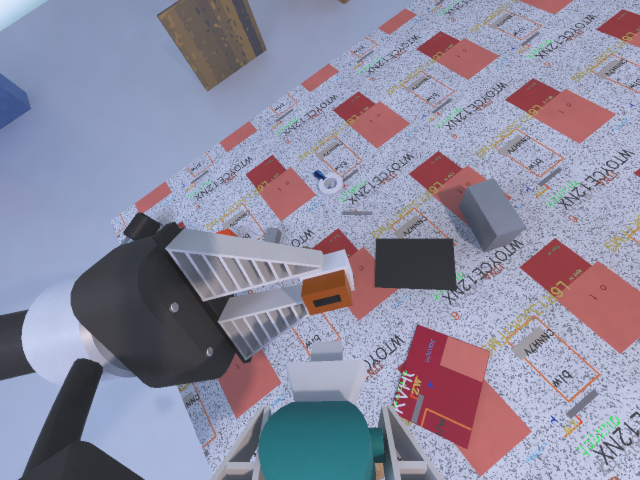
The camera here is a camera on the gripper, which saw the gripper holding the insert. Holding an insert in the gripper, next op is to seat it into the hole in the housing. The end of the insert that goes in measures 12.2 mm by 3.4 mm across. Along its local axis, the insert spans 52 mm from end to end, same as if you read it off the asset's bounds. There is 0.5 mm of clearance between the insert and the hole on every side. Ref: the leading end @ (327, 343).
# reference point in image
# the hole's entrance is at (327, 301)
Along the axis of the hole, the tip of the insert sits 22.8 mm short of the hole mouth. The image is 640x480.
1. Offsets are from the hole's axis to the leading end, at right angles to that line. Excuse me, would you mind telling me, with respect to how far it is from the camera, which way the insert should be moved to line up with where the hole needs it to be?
Nearer the camera
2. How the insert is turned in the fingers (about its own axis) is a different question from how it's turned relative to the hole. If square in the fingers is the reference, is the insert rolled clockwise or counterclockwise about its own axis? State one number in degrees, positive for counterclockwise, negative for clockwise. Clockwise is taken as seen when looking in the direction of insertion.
9
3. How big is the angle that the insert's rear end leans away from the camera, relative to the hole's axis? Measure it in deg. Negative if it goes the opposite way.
5
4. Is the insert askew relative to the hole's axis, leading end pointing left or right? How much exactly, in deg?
3 degrees right
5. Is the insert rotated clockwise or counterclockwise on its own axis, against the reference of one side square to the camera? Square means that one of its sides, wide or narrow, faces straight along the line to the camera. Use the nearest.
Counterclockwise
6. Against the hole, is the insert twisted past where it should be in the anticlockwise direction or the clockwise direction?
clockwise
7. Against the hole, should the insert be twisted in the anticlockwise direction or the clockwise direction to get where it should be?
anticlockwise
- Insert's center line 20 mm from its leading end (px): (324, 392)
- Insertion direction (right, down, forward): [0.01, -0.52, 0.85]
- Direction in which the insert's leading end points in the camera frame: [0.06, -0.60, 0.80]
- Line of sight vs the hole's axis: 42 degrees
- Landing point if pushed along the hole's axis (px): (327, 305)
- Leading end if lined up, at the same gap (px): (326, 339)
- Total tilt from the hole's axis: 6 degrees
